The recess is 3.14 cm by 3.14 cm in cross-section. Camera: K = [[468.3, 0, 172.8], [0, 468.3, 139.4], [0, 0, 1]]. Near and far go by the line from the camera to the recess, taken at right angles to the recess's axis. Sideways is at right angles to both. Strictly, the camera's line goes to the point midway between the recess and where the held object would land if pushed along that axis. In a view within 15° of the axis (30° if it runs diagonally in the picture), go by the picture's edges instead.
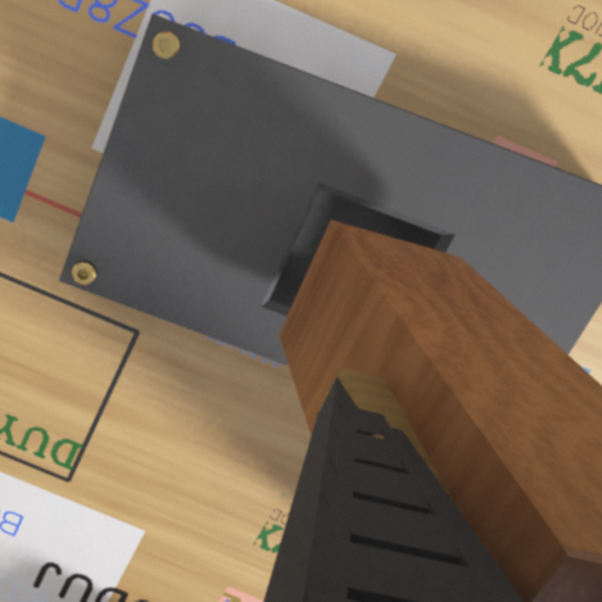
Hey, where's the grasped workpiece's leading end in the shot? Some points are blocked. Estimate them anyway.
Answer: [366, 295]

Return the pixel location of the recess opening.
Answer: [355, 271]

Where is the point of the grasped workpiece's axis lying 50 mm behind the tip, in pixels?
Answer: [530, 548]

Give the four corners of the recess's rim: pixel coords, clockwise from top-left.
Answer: [321, 191], [445, 237], [386, 346], [269, 303]

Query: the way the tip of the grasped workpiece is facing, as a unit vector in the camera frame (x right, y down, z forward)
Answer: [-0.01, -0.30, 0.95]

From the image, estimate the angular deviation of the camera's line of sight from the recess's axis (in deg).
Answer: 32°

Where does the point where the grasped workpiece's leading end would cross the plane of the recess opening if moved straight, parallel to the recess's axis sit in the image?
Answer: [353, 275]

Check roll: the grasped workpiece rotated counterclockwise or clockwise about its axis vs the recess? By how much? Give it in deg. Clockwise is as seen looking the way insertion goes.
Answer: Counterclockwise, 3°

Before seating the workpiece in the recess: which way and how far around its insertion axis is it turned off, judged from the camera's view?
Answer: counterclockwise 3°

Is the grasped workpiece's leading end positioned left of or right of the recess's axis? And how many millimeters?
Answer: Left, 1 mm

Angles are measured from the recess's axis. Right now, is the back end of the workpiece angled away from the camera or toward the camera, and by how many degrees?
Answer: Away from the camera, 7 degrees

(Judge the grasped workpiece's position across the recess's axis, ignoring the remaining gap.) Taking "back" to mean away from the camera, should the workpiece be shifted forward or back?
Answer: forward

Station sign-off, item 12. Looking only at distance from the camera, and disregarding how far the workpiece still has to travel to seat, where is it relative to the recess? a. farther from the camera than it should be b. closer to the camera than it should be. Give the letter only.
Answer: a
